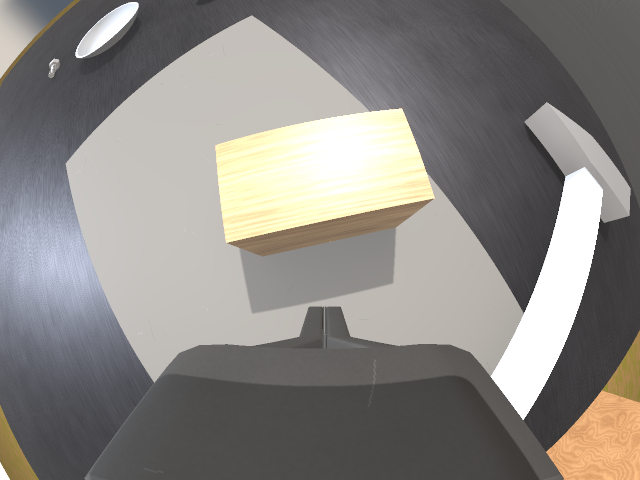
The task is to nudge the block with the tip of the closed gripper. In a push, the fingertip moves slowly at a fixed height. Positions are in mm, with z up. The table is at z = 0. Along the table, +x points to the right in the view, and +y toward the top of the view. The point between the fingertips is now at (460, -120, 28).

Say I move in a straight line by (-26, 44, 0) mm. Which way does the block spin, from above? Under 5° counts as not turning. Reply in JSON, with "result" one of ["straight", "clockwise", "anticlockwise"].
{"result": "clockwise"}

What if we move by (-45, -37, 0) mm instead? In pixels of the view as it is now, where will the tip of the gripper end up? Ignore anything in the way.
(226, 392)

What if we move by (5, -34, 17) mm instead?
(337, 411)

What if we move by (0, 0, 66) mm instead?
(324, 375)

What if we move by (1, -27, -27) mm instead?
(326, 361)

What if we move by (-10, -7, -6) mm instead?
(302, 332)

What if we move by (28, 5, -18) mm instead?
(381, 303)
